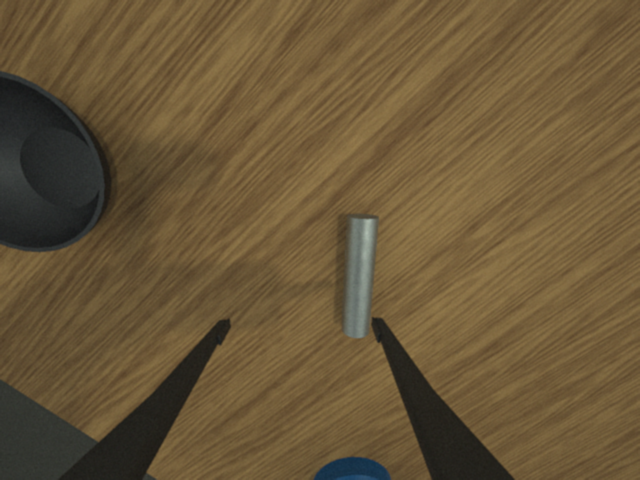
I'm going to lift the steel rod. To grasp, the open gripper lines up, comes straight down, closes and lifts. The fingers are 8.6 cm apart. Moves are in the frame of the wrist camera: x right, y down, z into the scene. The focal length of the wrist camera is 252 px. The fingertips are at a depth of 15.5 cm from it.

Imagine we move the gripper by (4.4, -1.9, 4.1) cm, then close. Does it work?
No
